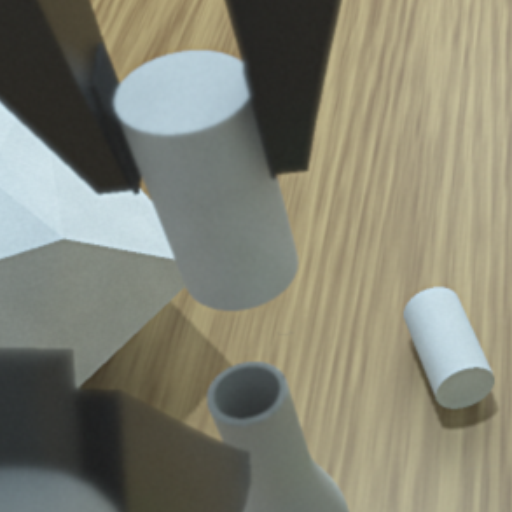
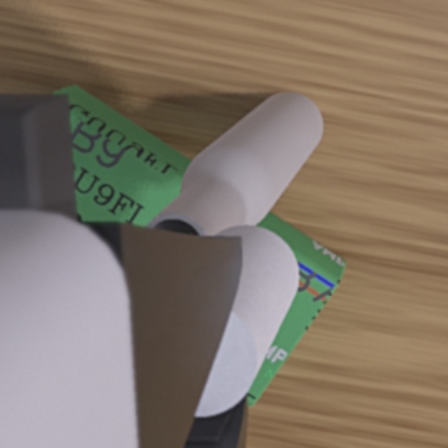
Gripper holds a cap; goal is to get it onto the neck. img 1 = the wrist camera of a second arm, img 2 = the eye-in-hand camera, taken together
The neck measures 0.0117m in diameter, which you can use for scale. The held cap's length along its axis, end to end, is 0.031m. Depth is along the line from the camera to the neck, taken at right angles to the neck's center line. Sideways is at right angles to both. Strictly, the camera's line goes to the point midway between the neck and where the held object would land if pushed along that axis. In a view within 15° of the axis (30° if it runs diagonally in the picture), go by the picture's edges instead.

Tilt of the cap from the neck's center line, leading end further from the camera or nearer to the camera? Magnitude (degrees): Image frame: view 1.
0 degrees
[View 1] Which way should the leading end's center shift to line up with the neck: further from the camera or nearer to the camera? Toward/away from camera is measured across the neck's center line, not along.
nearer
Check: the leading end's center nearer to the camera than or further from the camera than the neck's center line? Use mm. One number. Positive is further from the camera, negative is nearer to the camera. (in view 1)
14
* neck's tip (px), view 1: (247, 392)
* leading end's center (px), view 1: (241, 269)
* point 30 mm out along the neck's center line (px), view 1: (191, 240)
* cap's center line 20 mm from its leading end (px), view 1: (206, 160)
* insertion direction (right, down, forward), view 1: [0.04, 0.61, 0.79]
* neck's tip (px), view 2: (174, 245)
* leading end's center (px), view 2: (247, 273)
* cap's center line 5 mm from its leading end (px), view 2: (240, 285)
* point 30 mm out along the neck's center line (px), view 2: (108, 314)
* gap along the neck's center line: 10 mm
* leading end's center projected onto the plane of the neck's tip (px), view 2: (261, 253)
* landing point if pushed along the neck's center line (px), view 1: (256, 315)
